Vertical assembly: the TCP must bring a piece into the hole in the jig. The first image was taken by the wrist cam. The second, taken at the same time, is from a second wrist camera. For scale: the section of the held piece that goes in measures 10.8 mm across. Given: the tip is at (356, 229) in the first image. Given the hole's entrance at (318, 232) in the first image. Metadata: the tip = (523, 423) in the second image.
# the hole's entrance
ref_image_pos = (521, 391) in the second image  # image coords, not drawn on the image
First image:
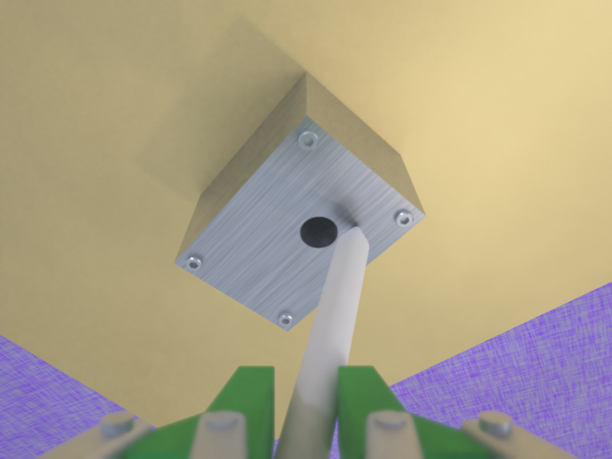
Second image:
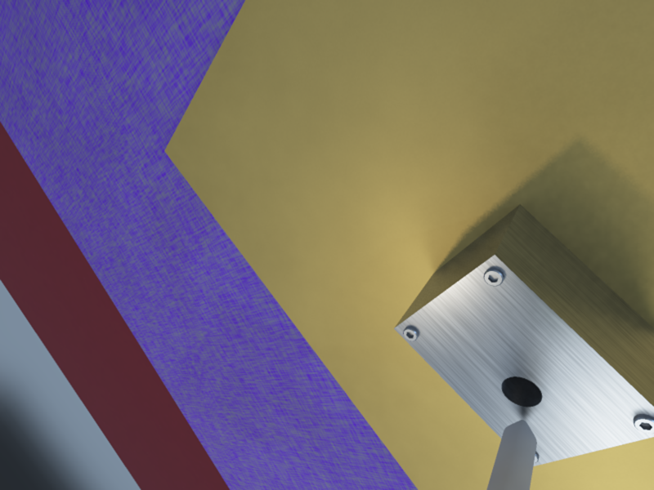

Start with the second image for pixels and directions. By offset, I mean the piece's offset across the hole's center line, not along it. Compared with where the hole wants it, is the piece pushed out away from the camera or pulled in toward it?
Pushed out
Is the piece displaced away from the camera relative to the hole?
Yes
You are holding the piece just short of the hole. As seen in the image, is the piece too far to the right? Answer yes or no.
Yes
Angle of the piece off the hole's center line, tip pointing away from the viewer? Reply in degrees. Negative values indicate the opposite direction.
13
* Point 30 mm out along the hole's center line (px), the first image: (321, 289)
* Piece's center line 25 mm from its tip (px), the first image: (345, 274)
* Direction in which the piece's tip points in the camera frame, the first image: [0.22, -0.54, 0.81]
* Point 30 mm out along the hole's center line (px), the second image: (505, 458)
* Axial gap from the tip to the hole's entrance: 1.6 mm
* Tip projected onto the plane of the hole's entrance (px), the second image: (523, 419)
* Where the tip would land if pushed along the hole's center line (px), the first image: (356, 227)
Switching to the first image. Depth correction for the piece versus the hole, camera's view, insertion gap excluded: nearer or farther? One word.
farther
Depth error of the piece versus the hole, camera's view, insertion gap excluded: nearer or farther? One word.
nearer
